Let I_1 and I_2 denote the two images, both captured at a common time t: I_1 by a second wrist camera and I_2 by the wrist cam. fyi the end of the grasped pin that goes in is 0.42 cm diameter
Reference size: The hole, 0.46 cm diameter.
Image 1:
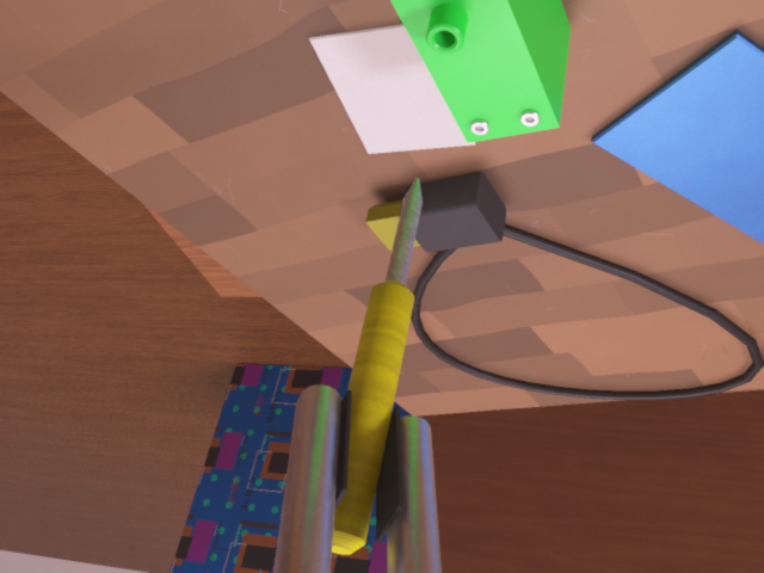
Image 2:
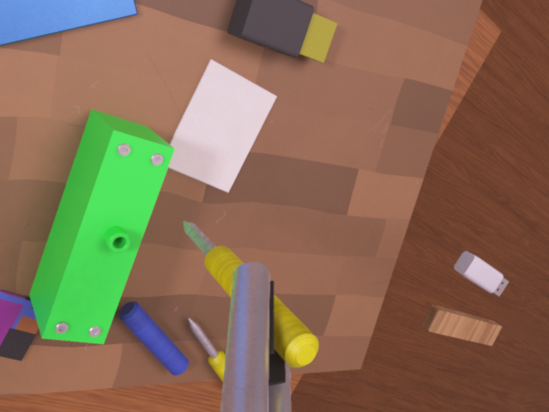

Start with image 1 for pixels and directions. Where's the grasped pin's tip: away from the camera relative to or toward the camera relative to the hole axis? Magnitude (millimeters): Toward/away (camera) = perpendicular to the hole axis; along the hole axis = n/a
21.9 mm away

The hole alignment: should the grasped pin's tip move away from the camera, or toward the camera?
Toward

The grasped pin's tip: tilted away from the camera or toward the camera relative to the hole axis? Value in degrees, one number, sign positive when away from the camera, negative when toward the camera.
0
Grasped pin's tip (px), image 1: [417, 178]
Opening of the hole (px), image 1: [444, 40]
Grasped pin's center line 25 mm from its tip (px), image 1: [397, 272]
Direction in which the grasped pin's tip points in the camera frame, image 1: [0.19, -0.84, 0.51]
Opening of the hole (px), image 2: [120, 243]
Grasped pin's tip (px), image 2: [184, 221]
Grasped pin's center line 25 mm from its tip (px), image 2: [211, 252]
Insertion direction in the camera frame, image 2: [-0.47, -0.34, 0.81]
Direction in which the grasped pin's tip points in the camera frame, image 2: [-0.46, -0.35, 0.82]
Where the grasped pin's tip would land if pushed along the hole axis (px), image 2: [165, 201]
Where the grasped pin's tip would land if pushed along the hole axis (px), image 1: [432, 112]
